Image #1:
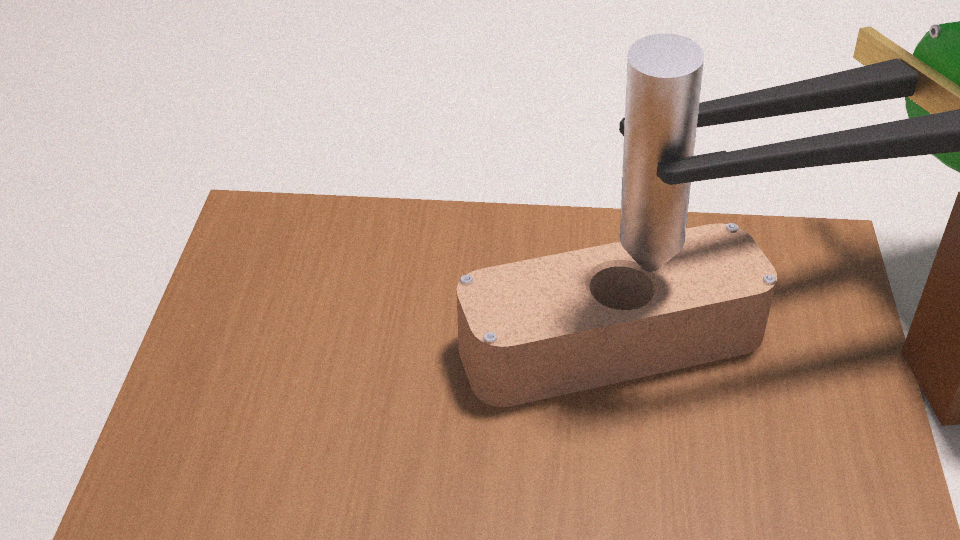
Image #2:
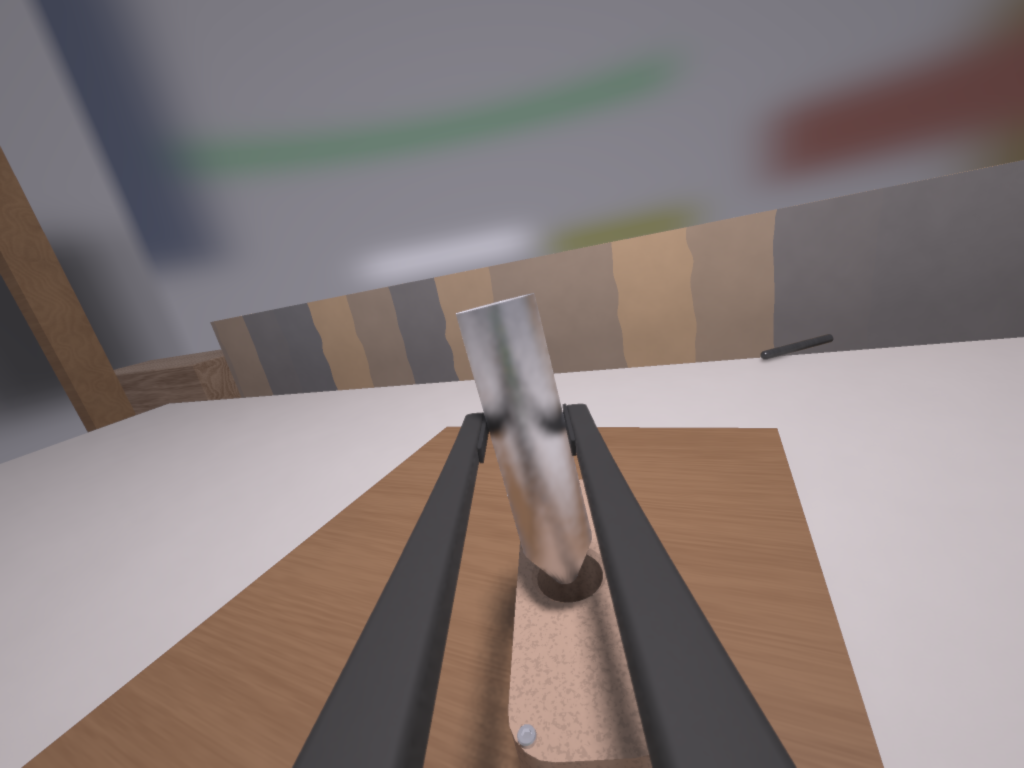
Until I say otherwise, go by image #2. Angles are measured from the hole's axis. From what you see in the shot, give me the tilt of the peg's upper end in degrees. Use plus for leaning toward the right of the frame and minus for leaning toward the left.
-3°
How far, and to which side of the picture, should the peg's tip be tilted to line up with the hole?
3° to the left
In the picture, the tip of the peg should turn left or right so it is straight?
left
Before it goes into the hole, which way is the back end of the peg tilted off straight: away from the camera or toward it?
The back end is tilted 4° away from the camera.
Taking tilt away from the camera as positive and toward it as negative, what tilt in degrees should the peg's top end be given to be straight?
-4°
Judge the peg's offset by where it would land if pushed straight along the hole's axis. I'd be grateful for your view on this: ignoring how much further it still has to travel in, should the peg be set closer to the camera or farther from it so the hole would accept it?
farther
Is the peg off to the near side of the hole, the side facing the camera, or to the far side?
near
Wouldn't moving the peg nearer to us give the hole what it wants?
No
